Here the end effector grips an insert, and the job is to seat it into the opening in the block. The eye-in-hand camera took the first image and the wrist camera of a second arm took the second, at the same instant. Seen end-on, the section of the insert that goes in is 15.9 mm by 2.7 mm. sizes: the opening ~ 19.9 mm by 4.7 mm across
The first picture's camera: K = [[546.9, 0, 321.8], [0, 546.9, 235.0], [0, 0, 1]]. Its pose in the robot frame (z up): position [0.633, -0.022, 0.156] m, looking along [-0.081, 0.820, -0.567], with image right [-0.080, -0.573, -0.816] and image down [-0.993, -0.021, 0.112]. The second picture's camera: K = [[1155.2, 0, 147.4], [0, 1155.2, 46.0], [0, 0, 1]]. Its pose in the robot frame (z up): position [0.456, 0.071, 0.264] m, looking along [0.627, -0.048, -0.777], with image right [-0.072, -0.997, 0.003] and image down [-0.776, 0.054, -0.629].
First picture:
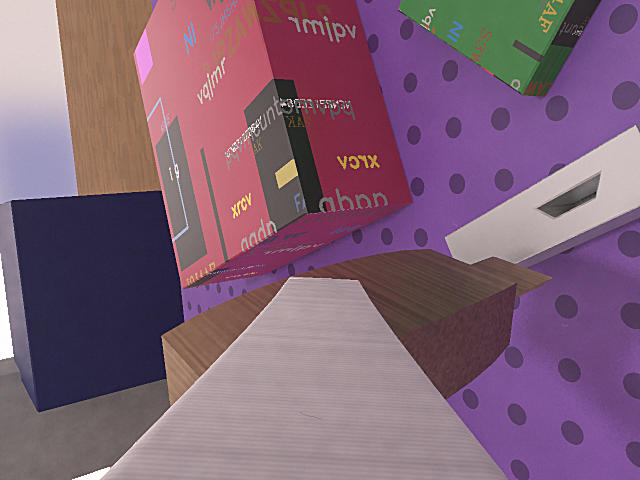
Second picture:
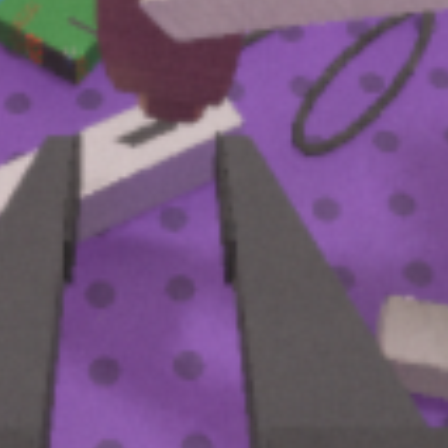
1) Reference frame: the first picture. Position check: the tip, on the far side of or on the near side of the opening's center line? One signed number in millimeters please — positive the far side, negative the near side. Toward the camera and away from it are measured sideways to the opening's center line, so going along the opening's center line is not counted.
-0.3
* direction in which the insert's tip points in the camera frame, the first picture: [0.80, -0.21, 0.55]
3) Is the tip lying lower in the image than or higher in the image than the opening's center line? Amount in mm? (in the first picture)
15.0 mm lower
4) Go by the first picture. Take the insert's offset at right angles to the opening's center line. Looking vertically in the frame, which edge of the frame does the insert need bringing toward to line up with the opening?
The top edge
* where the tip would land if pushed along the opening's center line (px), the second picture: [168, 178]
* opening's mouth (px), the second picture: [151, 130]
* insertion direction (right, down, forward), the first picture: [0.82, -0.11, 0.57]
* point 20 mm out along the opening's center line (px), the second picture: [151, 82]
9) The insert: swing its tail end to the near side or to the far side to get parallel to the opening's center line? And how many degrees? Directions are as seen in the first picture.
1 degree to the near side
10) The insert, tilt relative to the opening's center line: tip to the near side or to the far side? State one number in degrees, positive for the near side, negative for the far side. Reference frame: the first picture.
1
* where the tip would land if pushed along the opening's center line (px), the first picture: [583, 256]
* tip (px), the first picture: [521, 271]
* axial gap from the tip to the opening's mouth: 26.1 mm
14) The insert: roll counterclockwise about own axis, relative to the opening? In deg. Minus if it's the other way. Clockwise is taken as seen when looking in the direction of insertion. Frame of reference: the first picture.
-39
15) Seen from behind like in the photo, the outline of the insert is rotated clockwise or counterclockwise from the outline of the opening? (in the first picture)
clockwise
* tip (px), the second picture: [170, 116]
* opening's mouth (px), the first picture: [569, 199]
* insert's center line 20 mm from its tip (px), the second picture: [172, 70]
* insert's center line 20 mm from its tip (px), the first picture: [464, 295]
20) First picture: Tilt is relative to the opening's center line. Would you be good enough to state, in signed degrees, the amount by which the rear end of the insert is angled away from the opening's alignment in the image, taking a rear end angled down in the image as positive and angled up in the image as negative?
+6°
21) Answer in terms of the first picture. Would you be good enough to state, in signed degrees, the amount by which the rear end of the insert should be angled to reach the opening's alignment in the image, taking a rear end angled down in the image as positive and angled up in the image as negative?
-6°
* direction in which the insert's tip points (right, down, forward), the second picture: [-0.01, 0.55, 0.84]
